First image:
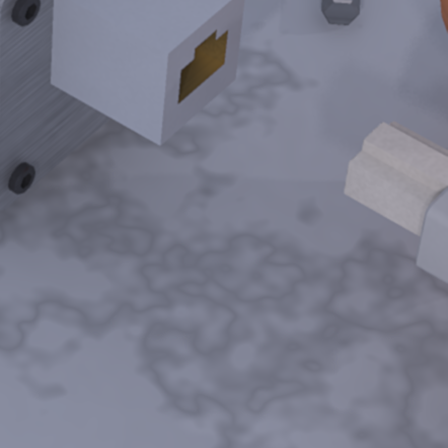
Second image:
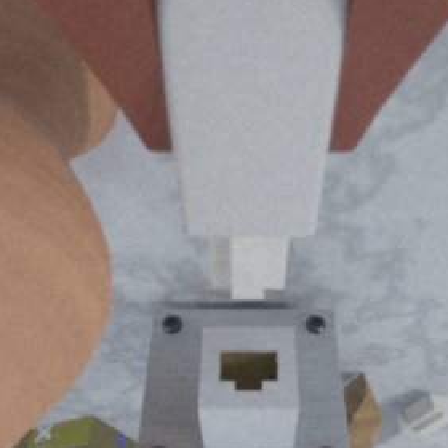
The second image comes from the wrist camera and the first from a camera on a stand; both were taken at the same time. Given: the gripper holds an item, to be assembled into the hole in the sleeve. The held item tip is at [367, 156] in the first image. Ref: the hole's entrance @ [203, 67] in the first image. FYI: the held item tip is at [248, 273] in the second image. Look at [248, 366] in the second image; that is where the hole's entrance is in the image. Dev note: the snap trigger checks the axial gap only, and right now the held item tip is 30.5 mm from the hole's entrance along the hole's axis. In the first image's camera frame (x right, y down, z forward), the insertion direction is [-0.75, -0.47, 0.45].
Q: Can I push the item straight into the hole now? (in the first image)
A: Yes. It's lined up and straight, so push it straight in.
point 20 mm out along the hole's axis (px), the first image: [309, 124]
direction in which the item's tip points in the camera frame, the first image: [-0.75, -0.48, 0.46]
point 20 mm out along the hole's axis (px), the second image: [248, 310]
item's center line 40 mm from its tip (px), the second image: [251, 41]
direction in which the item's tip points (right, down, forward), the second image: [-0.01, 0.62, 0.79]
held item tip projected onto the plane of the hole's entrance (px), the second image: [248, 365]
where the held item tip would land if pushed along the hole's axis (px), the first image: [203, 67]
